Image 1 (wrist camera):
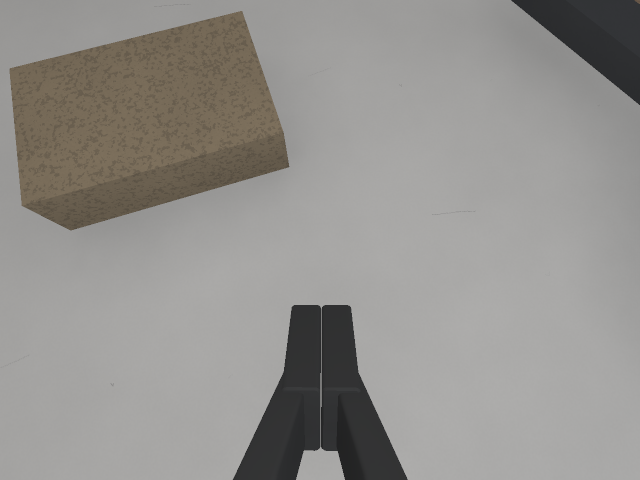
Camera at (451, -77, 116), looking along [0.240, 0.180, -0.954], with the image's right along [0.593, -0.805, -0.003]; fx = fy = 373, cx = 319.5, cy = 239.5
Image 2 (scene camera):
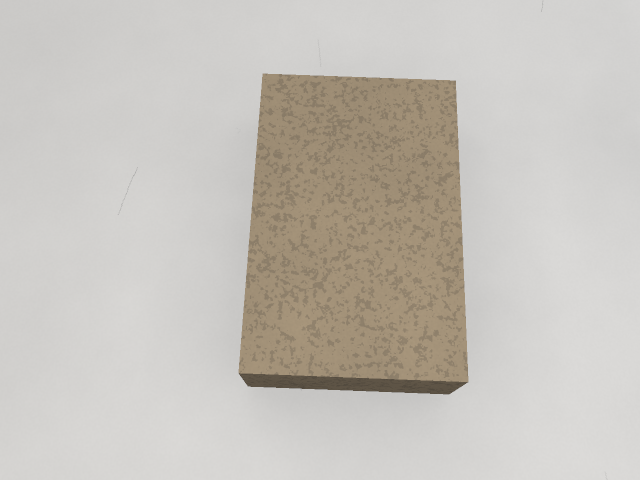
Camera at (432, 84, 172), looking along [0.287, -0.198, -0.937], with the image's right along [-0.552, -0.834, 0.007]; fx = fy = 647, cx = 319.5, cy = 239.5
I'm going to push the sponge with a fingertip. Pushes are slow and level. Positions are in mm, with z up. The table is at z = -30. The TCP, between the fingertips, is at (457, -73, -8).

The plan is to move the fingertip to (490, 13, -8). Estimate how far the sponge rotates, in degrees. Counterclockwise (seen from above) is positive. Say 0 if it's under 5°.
6

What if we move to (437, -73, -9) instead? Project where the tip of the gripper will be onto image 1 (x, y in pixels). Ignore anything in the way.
(283, 385)

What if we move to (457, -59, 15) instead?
(282, 297)

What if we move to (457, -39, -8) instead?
(241, 272)
